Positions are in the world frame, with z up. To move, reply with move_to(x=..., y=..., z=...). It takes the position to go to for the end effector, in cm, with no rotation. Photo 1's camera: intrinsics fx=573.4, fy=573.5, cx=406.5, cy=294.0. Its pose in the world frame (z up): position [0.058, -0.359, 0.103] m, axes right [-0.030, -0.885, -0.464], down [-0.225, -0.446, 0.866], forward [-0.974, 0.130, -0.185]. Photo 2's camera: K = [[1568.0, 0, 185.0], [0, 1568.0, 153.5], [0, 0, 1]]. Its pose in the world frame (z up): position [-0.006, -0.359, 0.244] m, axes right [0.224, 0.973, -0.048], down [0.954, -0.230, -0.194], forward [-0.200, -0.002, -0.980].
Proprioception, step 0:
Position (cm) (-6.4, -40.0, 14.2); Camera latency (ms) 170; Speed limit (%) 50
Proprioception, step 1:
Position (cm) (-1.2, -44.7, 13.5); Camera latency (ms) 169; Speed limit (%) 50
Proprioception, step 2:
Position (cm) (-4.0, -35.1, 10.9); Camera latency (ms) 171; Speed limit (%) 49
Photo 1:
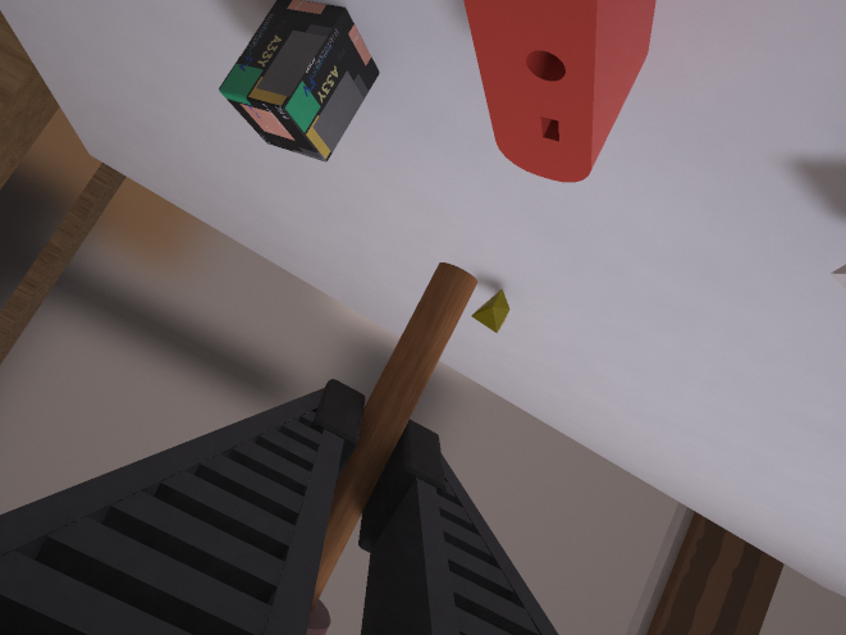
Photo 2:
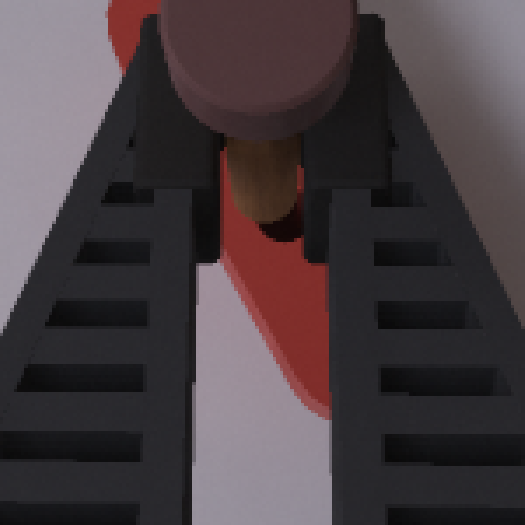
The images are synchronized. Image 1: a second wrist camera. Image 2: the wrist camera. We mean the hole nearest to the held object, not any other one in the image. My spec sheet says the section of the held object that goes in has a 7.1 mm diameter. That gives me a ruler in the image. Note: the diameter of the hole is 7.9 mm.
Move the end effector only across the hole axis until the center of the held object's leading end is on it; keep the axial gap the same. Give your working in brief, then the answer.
Now at (-4.0, -35.1, 10.9)
Move by (-0.4, 0.4, 0.0)
x: -4.0 - 0.4 = -4.4
y: -35.1 + 0.4 = -34.7
z: 10.9 + 0.0 = 10.9
Final answer: move_to(x=-4.4, y=-34.7, z=10.9)
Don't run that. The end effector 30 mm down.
move_to(x=-4.0, y=-35.1, z=7.9)
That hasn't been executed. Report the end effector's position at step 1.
(-1.2, -44.7, 13.5)
